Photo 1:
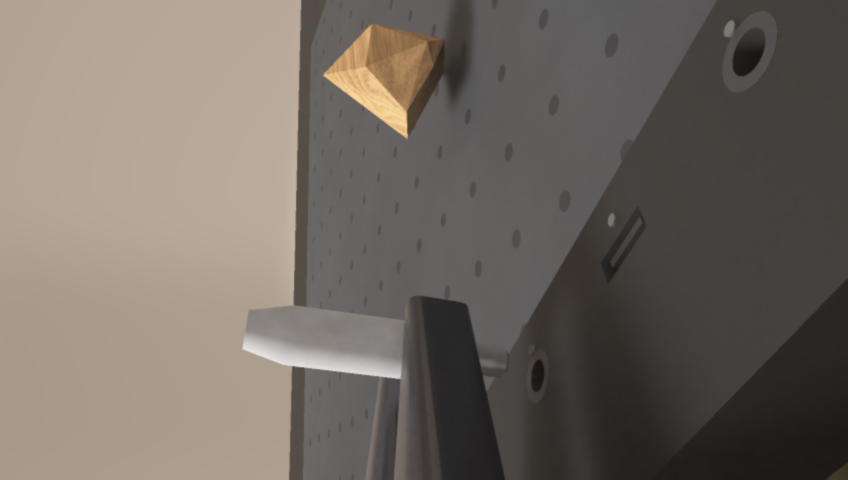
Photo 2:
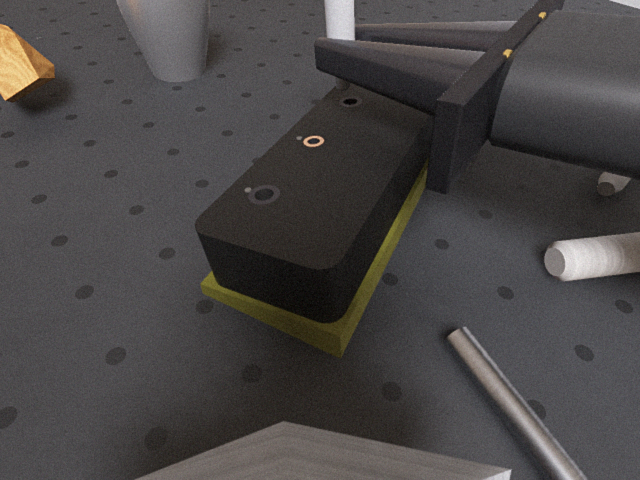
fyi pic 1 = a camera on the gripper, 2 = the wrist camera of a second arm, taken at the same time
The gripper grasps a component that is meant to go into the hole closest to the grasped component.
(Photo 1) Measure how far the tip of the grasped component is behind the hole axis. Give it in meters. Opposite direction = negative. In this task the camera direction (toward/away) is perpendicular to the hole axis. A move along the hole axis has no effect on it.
0.0023

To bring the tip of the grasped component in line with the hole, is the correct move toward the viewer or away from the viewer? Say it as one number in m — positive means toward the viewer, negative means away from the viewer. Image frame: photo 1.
0.0023

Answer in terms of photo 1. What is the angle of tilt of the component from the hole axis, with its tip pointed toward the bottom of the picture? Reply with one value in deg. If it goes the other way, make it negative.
-1

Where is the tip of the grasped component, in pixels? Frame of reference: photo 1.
(505, 362)

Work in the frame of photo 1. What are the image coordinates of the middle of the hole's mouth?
(537, 375)

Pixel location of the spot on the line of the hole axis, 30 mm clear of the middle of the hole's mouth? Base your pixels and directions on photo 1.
(371, 351)

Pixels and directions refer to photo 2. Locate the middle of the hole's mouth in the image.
(350, 101)

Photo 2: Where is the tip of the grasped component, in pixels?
(343, 88)

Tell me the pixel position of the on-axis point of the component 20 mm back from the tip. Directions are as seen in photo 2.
(340, 33)

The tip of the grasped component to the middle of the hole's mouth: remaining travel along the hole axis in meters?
0.0054 m

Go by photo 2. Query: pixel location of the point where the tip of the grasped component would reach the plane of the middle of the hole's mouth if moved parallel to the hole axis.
(343, 101)

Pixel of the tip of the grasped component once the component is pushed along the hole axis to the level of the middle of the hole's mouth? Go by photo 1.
(533, 366)

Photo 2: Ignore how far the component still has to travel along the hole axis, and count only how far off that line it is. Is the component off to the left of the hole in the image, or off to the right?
It's off to the left.

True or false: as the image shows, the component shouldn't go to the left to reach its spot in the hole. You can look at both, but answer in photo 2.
True

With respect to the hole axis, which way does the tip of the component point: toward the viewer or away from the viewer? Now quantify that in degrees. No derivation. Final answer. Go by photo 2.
1 degree away
